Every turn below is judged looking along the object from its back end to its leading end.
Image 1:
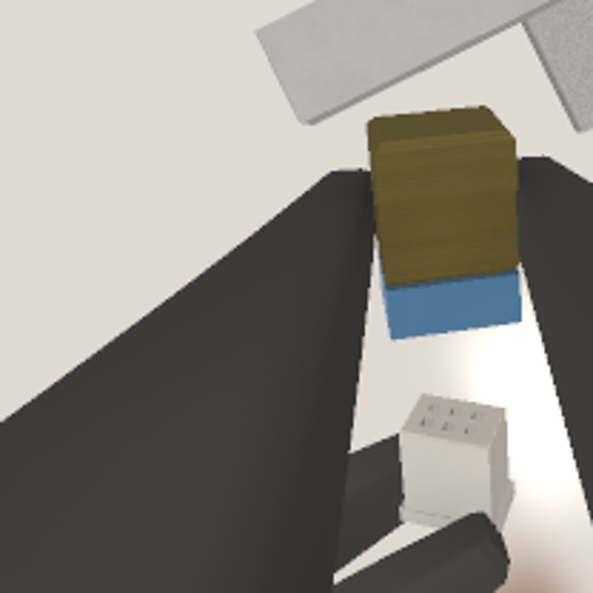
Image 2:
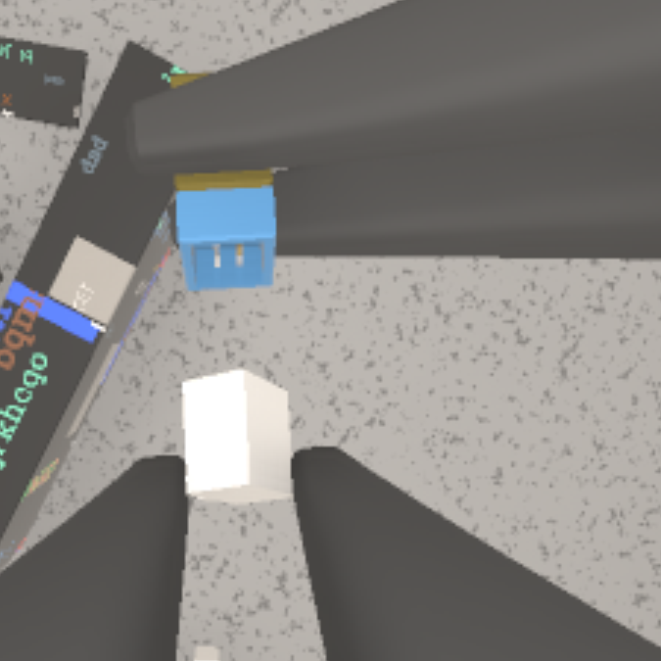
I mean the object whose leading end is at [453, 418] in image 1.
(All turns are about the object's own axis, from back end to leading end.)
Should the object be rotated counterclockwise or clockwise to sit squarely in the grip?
Clockwise
